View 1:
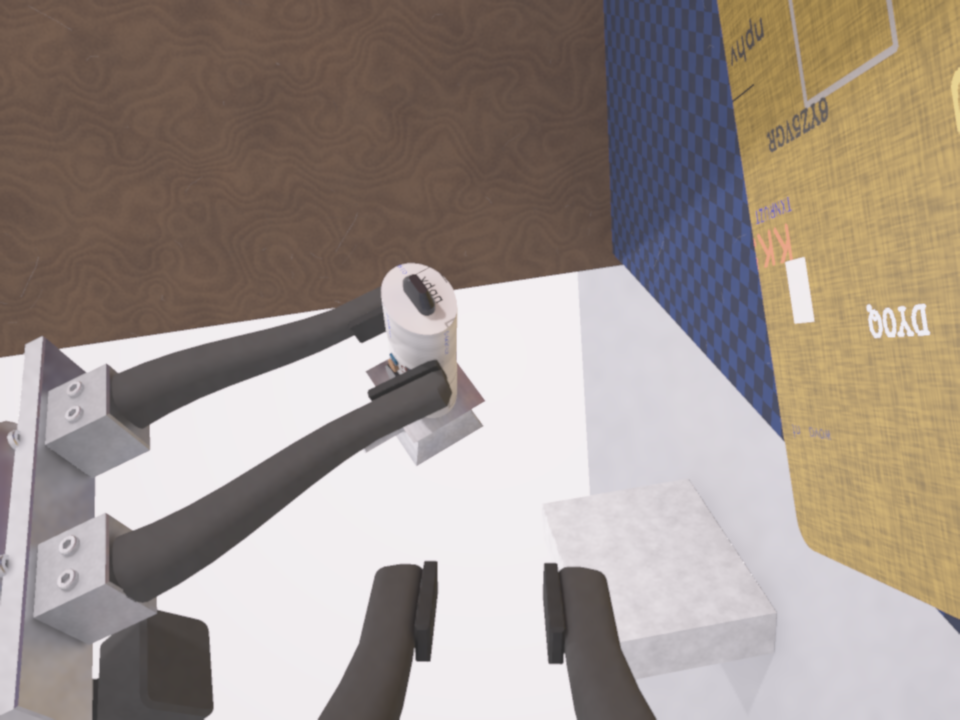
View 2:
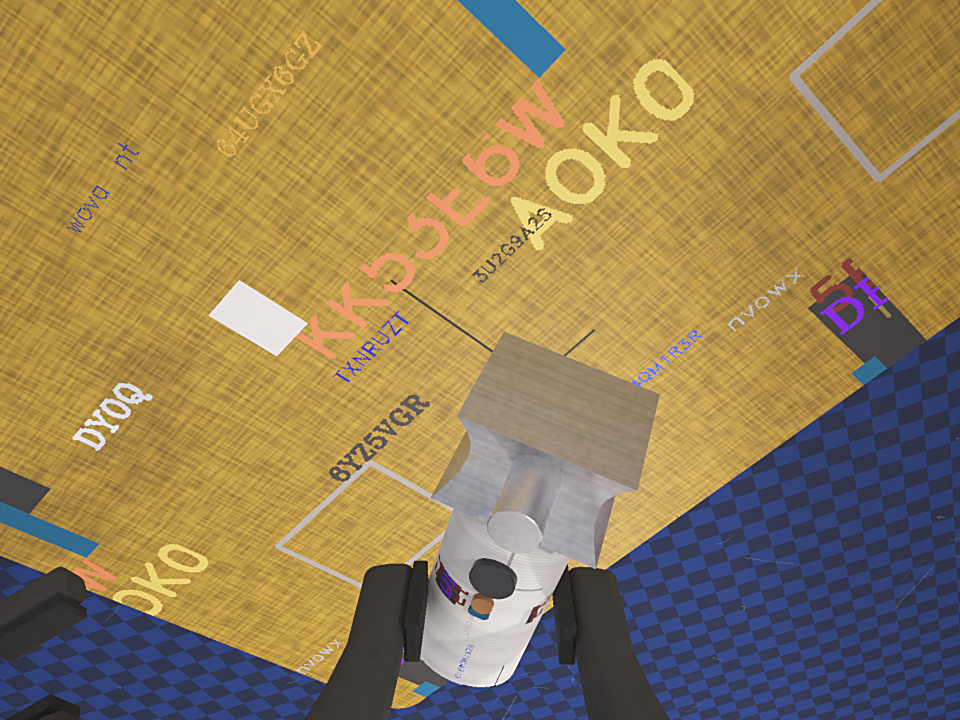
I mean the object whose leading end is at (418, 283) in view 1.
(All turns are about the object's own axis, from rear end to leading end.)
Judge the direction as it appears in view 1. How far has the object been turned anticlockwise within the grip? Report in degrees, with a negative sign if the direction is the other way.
+17
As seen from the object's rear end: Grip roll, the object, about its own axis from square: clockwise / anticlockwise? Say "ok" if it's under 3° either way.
clockwise
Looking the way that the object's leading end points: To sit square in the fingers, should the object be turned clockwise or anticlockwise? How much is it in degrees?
17° anticlockwise
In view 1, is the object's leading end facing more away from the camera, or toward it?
toward
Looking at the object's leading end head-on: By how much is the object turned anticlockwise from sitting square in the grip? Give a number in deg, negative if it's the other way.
+17
